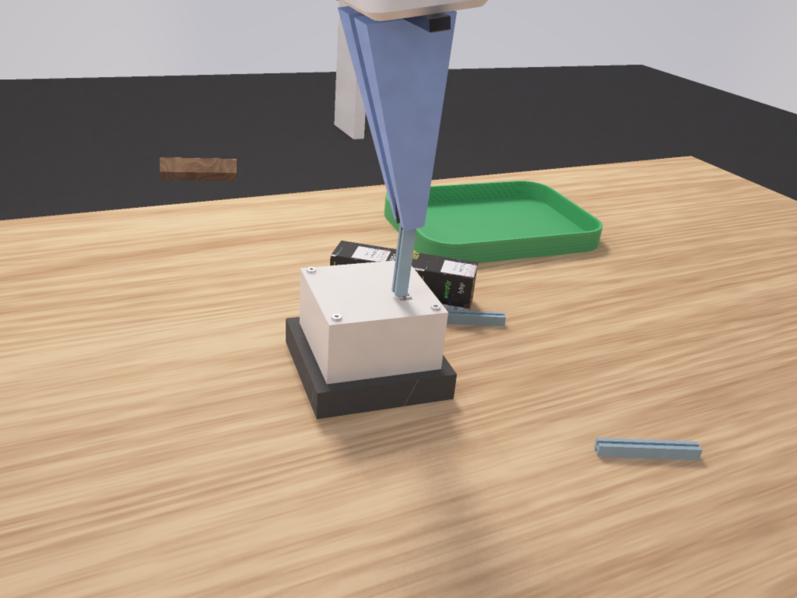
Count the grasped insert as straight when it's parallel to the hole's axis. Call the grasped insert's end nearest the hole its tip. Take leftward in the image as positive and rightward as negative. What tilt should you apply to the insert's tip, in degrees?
-2.2°
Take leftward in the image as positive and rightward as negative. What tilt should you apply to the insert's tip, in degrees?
-2.2°
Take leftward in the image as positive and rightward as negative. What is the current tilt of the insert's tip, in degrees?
2.2°
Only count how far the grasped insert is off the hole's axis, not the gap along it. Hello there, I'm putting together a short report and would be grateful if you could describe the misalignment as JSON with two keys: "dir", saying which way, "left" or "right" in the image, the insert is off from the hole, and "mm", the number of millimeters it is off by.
{"dir": "left", "mm": 3.2}
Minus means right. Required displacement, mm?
-3.2 mm
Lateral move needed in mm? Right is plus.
3.2 mm
